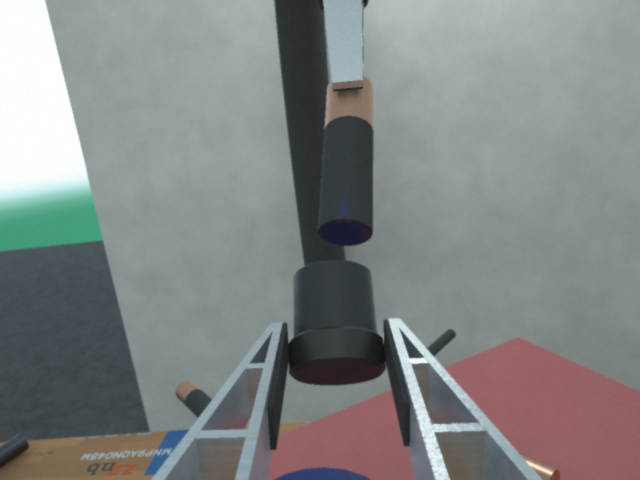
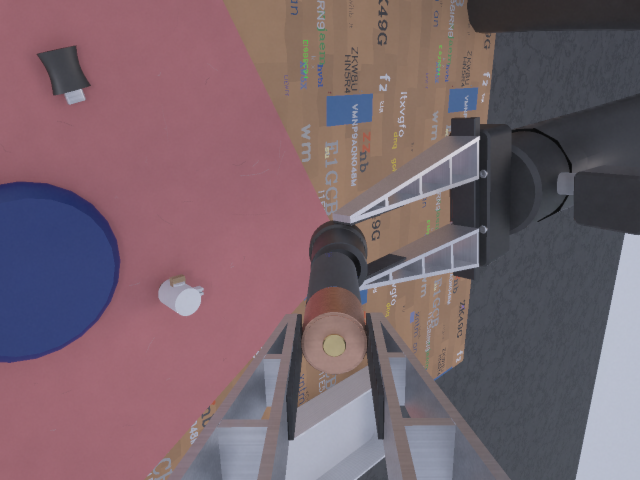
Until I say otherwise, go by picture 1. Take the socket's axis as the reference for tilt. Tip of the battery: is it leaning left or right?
Left.

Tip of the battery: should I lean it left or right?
Right.

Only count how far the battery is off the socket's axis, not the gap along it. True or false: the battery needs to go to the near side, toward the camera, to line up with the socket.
True

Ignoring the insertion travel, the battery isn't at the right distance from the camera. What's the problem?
It's too far from the camera.

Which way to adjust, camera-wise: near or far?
Near.

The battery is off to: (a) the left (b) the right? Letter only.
b

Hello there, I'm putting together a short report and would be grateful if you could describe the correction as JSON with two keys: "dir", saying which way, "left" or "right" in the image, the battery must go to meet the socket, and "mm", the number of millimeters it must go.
{"dir": "left", "mm": 5}
